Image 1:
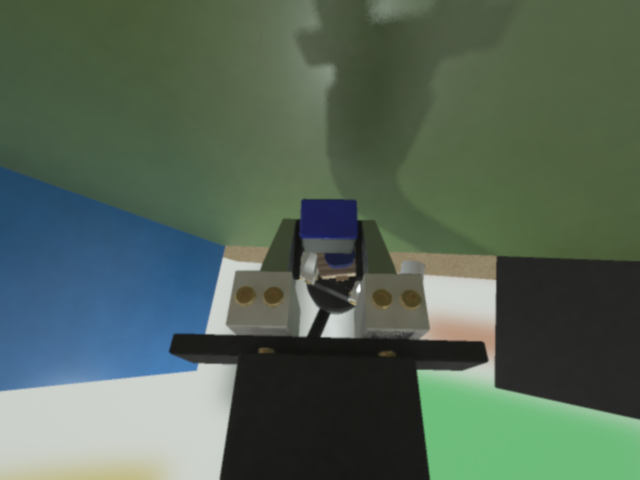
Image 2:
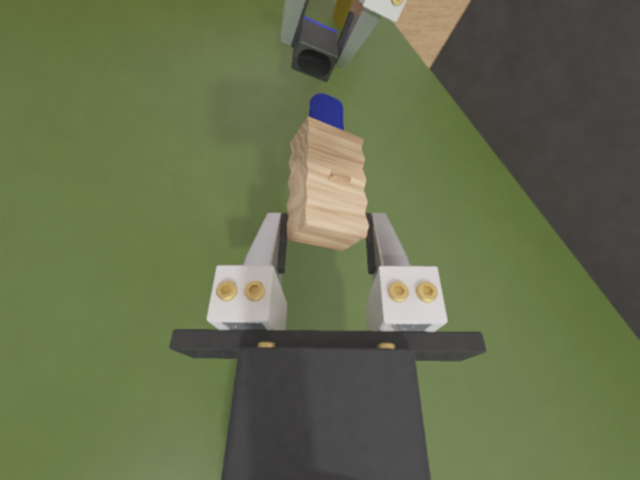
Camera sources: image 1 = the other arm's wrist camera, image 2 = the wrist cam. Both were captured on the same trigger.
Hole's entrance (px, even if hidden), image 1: [328, 236]
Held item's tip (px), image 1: [339, 255]
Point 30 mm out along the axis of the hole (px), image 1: [328, 252]
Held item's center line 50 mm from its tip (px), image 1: [340, 263]
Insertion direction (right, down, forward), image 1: [-0.02, -0.27, -0.96]
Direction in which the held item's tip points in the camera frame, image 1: [-0.08, -0.16, -0.98]
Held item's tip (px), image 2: [326, 104]
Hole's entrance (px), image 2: [314, 63]
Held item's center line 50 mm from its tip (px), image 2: [326, 199]
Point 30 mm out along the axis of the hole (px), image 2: [312, 102]
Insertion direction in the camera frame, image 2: [0.01, -0.88, 0.48]
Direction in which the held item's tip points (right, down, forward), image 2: [0.01, -0.93, 0.37]
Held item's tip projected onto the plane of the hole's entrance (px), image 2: [326, 65]
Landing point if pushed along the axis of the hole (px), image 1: [342, 240]

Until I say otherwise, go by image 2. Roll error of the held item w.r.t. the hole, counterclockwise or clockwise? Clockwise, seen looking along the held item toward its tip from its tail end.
Clockwise

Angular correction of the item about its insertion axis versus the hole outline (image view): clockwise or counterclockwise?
counterclockwise

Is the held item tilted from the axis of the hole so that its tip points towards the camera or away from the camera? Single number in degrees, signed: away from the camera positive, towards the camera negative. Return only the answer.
-7

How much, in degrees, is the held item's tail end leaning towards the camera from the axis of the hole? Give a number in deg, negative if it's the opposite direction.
-7

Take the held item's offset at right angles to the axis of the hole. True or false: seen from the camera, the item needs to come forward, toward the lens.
True

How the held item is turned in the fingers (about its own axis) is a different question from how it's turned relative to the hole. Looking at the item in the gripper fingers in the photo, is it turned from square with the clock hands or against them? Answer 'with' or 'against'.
with
